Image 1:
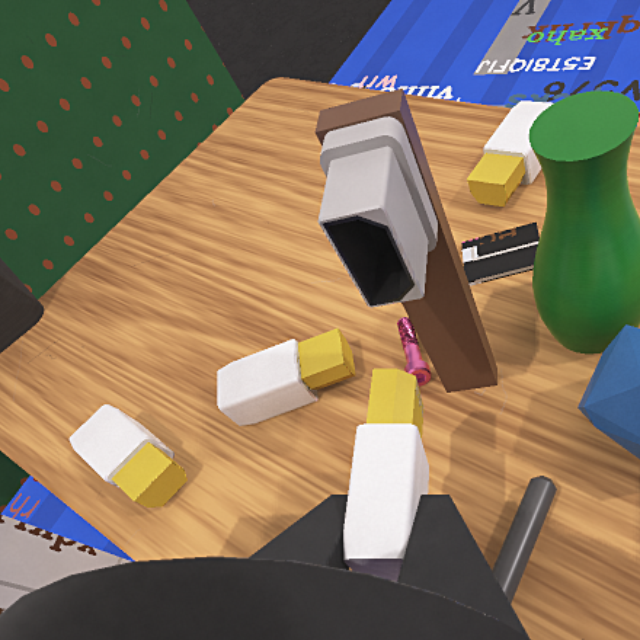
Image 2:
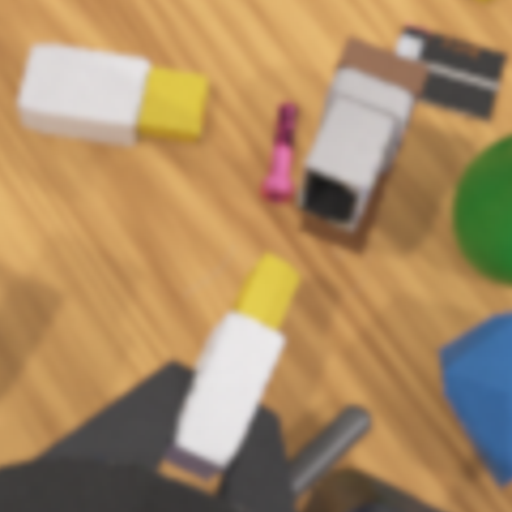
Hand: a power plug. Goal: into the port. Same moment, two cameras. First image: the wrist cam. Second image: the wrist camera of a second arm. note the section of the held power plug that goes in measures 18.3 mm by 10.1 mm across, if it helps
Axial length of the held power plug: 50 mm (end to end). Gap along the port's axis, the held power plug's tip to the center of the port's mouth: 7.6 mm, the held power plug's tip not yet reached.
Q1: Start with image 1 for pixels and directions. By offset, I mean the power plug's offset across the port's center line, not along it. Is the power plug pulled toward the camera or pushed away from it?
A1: pushed
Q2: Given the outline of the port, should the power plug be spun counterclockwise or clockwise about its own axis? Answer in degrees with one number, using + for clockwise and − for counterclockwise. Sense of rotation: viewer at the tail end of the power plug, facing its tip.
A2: -12
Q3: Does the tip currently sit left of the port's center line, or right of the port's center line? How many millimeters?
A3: 8.9 mm right
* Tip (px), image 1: (400, 392)
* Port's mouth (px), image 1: (375, 262)
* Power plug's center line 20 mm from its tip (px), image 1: (394, 458)
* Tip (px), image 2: (274, 273)
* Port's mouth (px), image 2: (329, 199)
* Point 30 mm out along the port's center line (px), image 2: (277, 318)
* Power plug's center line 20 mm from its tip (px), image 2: (242, 346)
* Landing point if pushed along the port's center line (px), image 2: (286, 246)
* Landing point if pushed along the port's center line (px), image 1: (403, 369)
